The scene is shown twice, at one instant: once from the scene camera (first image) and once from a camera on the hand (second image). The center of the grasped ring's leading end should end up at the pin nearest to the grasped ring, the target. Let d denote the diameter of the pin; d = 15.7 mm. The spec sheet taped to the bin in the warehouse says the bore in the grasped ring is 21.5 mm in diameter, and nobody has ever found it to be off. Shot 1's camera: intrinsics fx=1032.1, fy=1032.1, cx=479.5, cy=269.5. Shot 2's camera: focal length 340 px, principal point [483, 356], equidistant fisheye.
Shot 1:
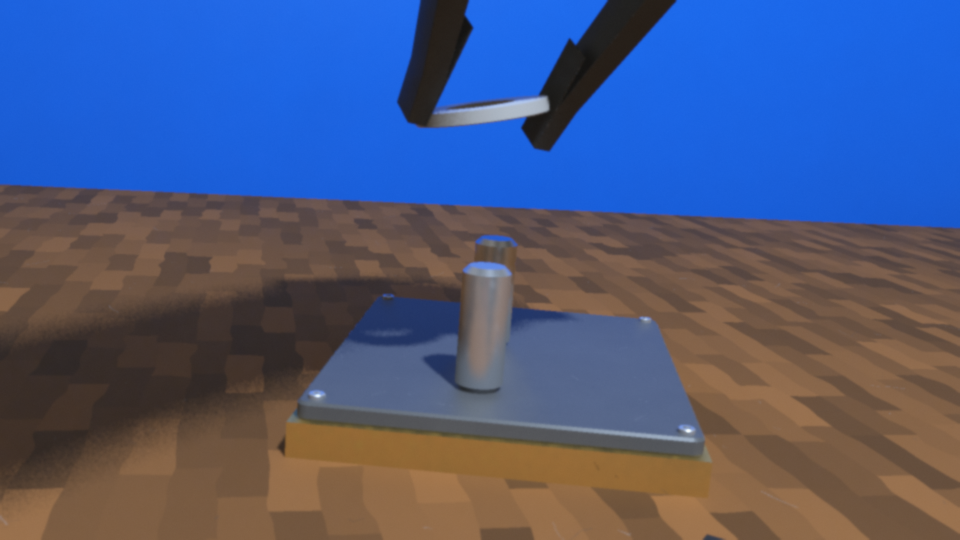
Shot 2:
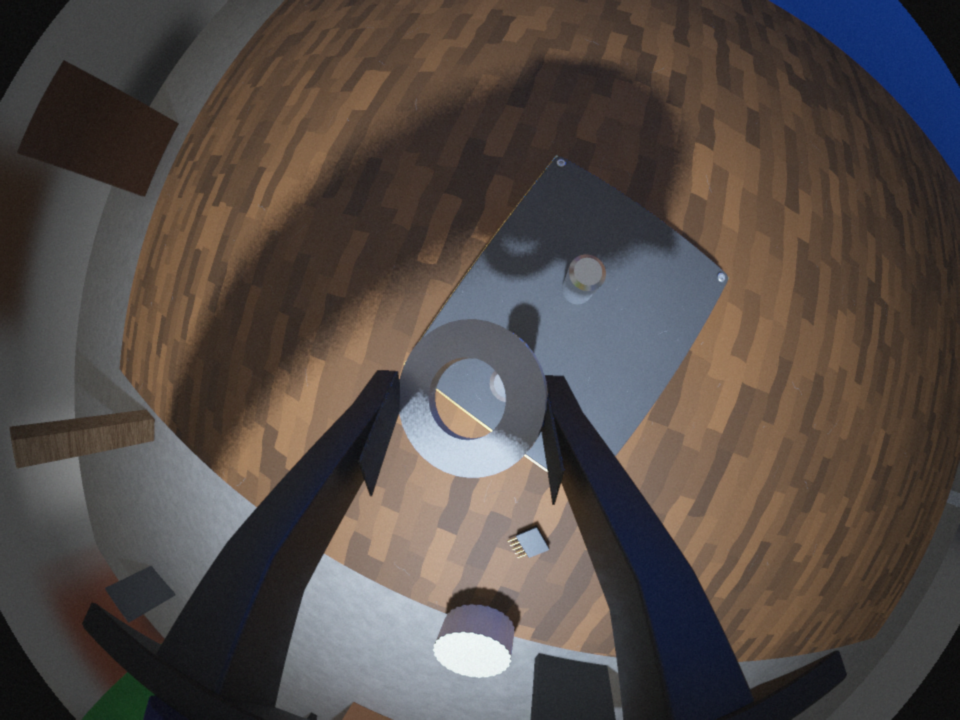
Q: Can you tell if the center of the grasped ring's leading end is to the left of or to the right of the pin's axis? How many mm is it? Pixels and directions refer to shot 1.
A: Left, 5.2 mm
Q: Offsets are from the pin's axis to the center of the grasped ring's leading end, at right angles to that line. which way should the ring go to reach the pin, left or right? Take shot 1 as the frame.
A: right
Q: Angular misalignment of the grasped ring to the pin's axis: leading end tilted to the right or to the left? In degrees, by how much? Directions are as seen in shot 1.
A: Right, 11°
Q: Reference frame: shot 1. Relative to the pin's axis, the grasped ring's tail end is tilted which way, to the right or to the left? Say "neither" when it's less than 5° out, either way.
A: Left
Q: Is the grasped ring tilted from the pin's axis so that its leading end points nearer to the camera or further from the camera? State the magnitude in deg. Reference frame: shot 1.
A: Further, 2°
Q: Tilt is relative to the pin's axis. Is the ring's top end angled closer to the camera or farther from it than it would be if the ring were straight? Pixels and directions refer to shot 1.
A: It's angled closer to the camera.
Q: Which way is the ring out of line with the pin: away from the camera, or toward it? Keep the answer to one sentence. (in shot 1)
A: It is out of line toward the camera.
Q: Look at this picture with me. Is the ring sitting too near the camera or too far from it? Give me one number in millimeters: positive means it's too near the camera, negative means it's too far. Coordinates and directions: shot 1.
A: +3.5 mm
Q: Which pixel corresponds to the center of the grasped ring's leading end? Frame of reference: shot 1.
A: [482, 118]
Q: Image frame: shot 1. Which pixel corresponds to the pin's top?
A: [487, 265]
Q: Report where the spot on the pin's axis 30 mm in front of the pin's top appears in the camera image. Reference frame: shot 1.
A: [494, 172]
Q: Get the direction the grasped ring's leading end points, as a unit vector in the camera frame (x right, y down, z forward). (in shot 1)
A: [0.12, 0.97, 0.22]
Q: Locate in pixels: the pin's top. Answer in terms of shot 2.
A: [508, 383]
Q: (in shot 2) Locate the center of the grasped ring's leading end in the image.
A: [471, 398]
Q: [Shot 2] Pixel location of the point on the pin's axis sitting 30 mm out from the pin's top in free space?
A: [500, 391]
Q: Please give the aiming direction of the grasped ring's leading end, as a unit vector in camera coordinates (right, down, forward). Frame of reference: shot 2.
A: [0.33, 0.08, 0.94]
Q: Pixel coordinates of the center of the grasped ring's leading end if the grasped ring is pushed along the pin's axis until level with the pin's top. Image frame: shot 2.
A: [493, 383]
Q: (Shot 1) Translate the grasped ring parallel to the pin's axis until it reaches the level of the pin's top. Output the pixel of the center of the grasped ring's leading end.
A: [471, 266]
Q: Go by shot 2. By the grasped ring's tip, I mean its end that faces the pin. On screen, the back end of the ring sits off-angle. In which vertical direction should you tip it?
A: Down
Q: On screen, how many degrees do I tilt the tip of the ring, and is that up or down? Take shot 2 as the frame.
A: 5°, up
